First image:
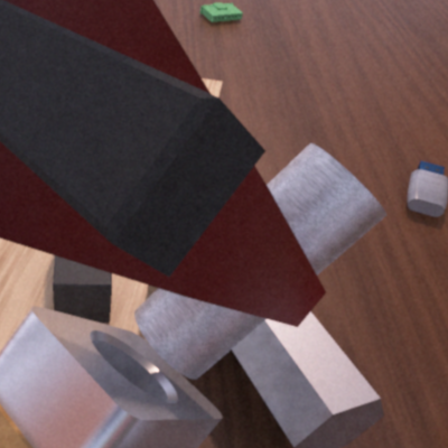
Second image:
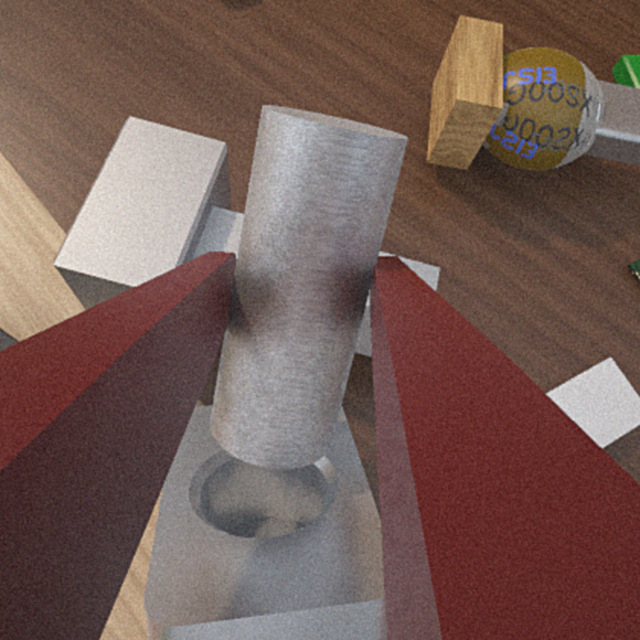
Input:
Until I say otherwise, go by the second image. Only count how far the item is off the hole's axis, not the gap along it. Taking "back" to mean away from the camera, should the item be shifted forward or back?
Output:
forward
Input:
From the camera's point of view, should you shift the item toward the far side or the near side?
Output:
The near side
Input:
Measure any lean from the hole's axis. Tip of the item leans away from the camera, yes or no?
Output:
Yes
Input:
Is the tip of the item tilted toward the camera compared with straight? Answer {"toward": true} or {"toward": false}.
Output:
{"toward": false}
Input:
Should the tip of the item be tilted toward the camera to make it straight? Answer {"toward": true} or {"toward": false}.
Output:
{"toward": true}
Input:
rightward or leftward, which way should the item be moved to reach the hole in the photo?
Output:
leftward
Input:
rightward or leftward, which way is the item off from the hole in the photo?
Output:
rightward
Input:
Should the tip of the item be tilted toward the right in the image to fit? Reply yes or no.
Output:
yes
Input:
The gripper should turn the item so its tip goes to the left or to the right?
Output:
So the tip goes to the right.
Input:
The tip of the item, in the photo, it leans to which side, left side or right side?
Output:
left
